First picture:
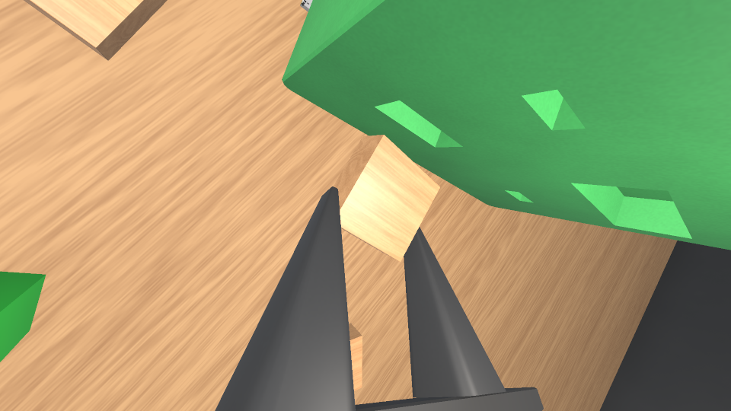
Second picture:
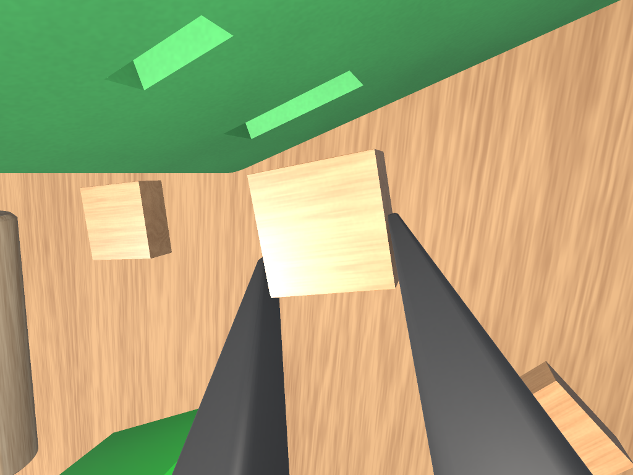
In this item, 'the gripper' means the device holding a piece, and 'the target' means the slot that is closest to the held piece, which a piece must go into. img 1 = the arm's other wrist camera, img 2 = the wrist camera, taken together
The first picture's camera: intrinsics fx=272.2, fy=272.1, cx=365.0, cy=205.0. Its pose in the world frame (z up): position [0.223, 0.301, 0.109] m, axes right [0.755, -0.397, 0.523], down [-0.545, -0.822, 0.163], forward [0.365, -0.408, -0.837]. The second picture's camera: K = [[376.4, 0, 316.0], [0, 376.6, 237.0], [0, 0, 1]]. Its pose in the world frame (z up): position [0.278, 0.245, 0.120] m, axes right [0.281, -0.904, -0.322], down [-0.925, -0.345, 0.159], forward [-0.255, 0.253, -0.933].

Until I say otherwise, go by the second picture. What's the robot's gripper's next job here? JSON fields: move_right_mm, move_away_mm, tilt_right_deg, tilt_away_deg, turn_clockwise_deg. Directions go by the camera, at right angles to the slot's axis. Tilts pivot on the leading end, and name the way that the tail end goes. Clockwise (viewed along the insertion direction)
{"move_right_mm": -0.6, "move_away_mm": -2.0, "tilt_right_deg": 10, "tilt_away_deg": -4, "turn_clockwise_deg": 0}
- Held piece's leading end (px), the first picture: [402, 162]
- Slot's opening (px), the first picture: [420, 127]
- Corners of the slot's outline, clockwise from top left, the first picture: [374, 106], [399, 100], [463, 146], [435, 147]
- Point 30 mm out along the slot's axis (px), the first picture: [387, 215]
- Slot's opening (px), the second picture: [293, 109]
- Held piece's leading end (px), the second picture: [315, 162]
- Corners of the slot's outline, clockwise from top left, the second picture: [222, 134], [349, 70], [363, 85], [251, 139]
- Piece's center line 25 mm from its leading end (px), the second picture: [334, 272]
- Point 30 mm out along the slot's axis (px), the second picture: [340, 240]
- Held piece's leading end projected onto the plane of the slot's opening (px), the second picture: [297, 111]
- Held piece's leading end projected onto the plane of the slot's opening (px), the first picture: [415, 127]
